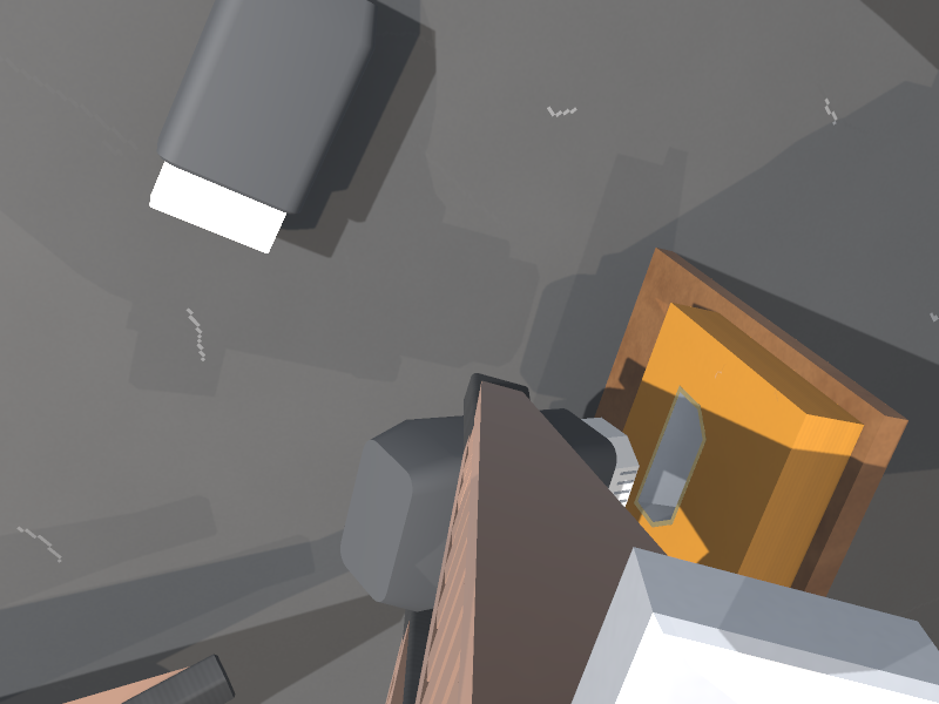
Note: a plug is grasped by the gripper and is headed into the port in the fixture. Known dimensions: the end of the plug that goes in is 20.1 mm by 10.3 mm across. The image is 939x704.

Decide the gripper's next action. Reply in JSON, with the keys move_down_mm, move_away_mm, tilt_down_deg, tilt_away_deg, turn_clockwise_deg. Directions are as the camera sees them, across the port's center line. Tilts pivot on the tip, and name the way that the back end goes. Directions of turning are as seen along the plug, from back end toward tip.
{"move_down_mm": -5.4, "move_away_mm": -2.9, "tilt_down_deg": -11, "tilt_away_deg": 18, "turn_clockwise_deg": 0}
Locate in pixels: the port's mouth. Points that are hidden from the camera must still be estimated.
[672, 463]
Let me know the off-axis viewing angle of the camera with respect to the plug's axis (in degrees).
45°
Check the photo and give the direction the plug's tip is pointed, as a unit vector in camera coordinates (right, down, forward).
[0.79, -0.02, 0.62]
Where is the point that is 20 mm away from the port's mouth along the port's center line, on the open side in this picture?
[560, 445]
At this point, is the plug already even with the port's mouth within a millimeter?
no
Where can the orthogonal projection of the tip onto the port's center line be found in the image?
[618, 455]
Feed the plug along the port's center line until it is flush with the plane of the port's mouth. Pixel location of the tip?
[658, 495]
